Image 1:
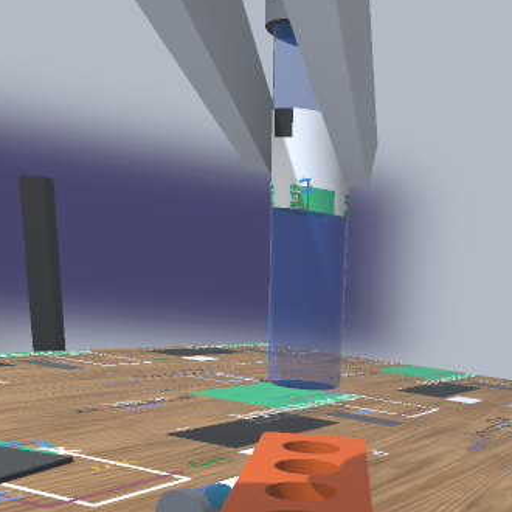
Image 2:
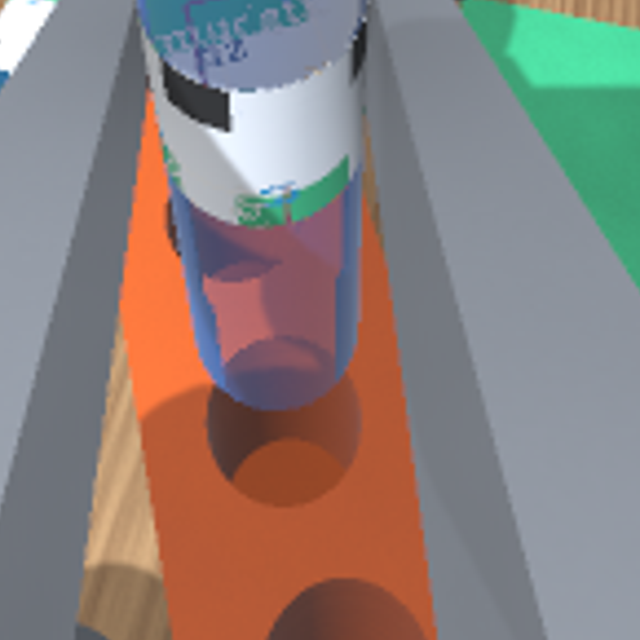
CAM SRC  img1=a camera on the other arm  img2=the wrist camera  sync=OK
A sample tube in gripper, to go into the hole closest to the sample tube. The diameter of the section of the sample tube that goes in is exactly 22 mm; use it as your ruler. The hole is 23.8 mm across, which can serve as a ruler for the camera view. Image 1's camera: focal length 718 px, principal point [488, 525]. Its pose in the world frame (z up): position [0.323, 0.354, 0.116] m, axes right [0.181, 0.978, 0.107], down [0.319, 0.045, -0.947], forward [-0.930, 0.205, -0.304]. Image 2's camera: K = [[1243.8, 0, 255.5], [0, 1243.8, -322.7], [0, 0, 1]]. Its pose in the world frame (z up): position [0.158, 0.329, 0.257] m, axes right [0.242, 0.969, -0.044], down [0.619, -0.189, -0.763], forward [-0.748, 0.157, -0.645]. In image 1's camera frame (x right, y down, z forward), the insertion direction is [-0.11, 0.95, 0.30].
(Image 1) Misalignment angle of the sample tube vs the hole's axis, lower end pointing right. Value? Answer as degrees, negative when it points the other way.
0

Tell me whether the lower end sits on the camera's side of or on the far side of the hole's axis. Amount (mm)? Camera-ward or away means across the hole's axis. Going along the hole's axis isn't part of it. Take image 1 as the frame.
Camera's side, 1 mm

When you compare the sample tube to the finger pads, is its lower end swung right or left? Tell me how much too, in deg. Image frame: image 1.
Right, 2 degrees
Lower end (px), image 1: [304, 384]
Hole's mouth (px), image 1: [301, 490]
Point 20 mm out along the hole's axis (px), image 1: [303, 431]
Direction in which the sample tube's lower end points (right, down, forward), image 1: [-0.11, 0.95, 0.30]
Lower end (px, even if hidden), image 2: [276, 323]
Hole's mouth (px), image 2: [283, 417]
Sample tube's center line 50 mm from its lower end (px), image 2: [262, 126]
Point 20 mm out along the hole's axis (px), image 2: [279, 364]
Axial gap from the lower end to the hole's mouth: 35 mm
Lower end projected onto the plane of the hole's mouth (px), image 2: [283, 421]
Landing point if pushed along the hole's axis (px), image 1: [301, 491]

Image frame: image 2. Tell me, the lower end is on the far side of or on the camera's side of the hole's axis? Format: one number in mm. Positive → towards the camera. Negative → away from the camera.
+1
